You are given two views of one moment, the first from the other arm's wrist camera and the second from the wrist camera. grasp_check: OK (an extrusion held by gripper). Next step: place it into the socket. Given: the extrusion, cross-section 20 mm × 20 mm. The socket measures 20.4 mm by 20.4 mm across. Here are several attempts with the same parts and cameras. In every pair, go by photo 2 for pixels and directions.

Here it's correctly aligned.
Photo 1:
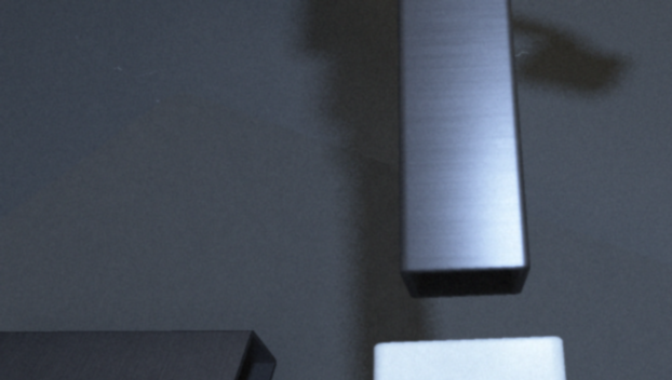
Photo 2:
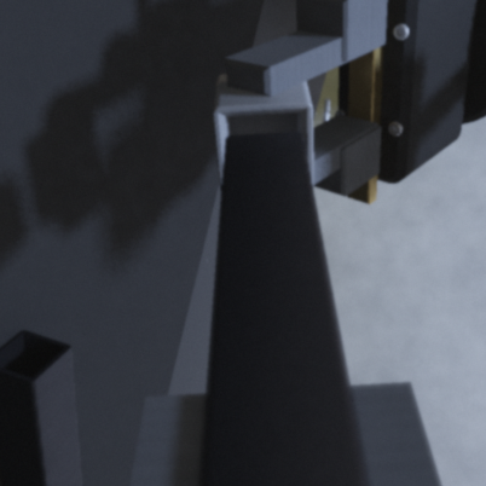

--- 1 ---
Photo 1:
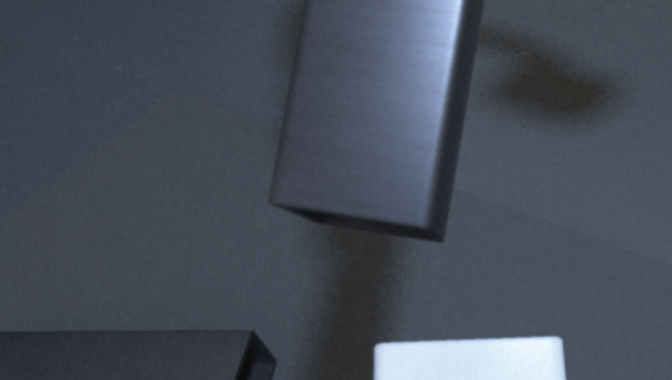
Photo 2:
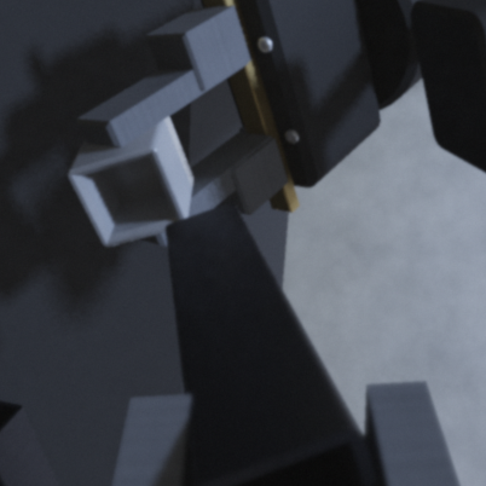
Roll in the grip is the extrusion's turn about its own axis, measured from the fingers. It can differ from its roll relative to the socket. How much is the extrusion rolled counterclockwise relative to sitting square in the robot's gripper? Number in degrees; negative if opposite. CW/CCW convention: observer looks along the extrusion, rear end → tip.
13.8
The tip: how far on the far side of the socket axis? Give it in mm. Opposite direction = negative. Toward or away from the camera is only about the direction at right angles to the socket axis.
1

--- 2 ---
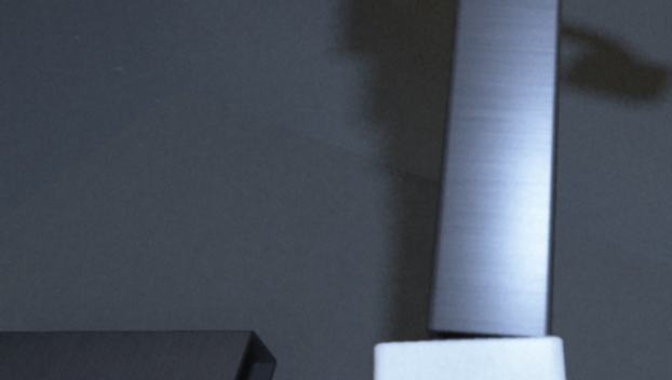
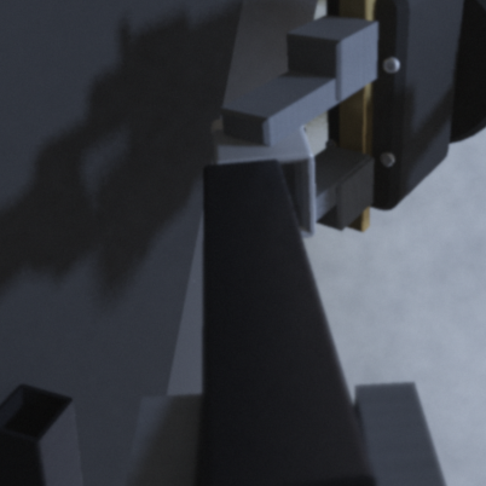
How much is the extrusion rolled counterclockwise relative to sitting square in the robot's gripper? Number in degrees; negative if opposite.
0.4
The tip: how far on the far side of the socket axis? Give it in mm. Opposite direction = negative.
-4

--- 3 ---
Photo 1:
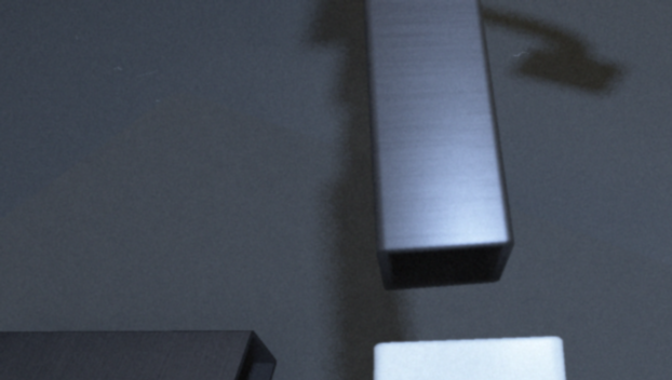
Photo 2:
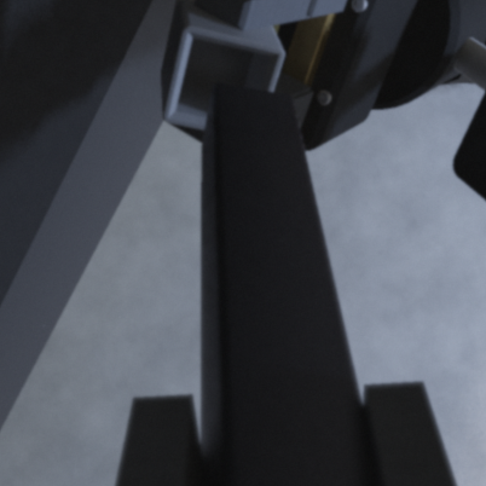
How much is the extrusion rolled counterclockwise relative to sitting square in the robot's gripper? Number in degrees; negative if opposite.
-15.1
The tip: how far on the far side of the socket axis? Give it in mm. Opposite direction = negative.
6
